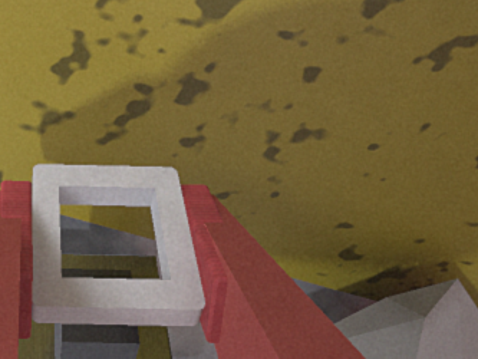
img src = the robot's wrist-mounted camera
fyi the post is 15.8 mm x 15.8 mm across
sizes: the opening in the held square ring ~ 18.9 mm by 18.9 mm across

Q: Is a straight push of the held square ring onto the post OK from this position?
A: Yes. It's lined up and straight, so slide it straight on.

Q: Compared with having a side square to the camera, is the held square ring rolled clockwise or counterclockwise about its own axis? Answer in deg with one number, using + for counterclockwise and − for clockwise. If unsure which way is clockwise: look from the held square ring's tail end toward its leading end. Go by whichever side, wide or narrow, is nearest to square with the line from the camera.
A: 14
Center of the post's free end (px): [97, 304]
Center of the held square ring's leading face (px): [107, 248]
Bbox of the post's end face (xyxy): [59, 268, 139, 343]
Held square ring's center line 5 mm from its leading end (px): [110, 233]
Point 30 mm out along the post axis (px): [112, 222]
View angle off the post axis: 27°
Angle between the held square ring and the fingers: 69°
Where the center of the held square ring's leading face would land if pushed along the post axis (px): [97, 304]
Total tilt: 0°
